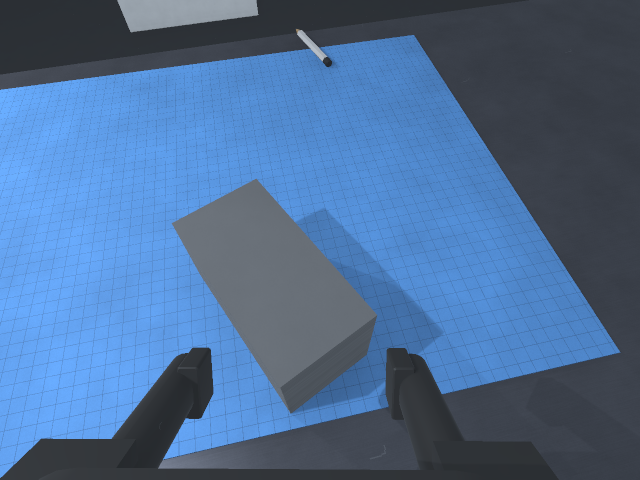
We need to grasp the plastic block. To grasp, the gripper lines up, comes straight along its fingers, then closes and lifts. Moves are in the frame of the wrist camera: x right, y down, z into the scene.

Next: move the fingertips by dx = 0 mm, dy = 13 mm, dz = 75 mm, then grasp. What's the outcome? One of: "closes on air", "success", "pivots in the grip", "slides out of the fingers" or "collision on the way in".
collision on the way in

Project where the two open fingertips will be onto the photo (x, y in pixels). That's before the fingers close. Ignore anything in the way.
(250, 348) and (363, 348)
